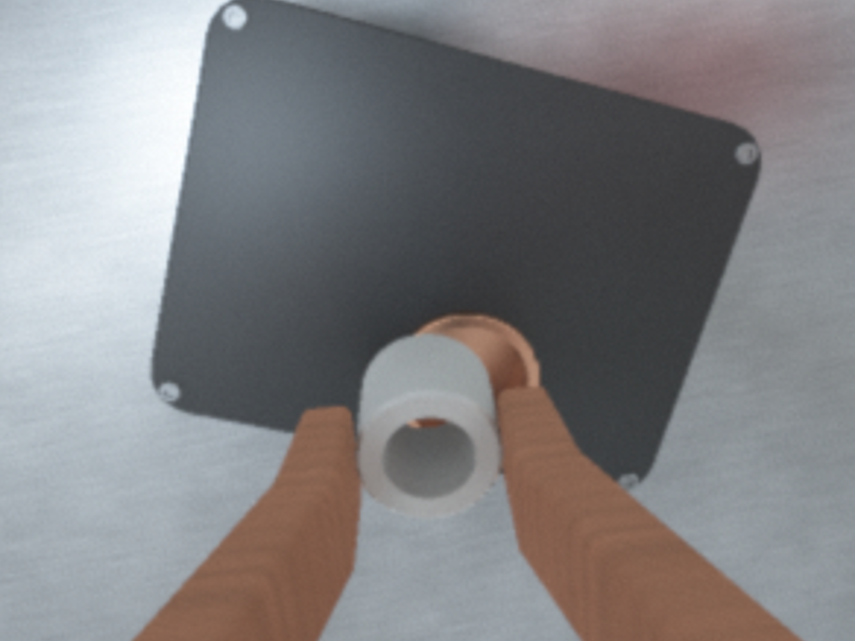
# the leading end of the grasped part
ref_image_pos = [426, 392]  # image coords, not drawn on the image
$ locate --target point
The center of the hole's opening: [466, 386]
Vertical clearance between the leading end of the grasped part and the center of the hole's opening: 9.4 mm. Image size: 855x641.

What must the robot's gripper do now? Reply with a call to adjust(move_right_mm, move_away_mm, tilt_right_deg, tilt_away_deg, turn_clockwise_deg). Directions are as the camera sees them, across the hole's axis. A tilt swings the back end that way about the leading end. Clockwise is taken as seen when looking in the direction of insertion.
adjust(8.8, 4.5, 1, -2, 0)
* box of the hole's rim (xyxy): [402, 327, 528, 443]
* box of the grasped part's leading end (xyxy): [362, 334, 489, 448]
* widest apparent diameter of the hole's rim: 127 px
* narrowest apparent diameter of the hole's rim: 115 px
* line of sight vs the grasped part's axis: 28 deg
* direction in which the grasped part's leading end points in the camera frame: [-0.06, -0.31, 0.95]
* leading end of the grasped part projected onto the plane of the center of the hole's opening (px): [425, 374]
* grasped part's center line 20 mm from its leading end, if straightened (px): [430, 440]
